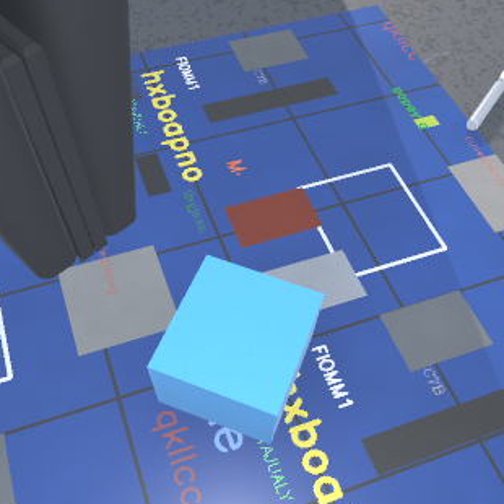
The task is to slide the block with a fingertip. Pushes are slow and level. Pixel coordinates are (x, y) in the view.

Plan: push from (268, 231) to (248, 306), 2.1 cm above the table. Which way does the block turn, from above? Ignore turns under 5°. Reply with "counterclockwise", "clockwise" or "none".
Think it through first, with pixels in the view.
In the view, it goes mostly down.
The center of mass is at (238, 349). Projected to the push's height, it's at (238, 339).
The push's line passes through the center of mass.
Pushing down, through the center of mass, slides it with almost no turn.
Answer: none
